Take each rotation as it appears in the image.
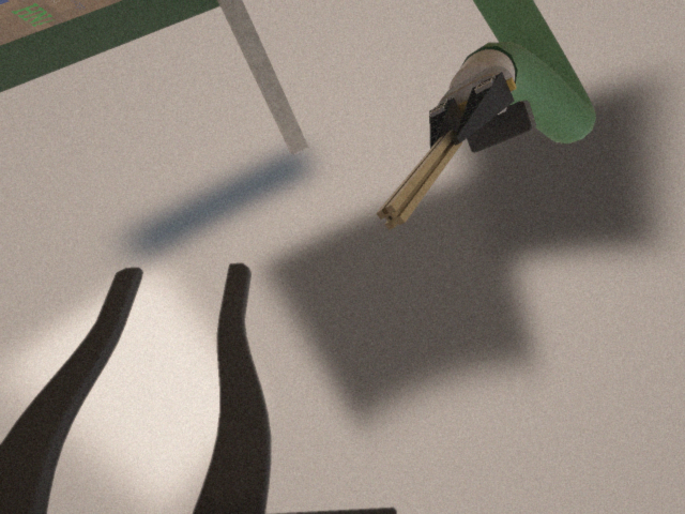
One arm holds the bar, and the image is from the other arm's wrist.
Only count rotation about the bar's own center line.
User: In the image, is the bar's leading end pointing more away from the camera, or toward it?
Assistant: Toward

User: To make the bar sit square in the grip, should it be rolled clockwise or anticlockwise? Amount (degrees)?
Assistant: Clockwise, 9°
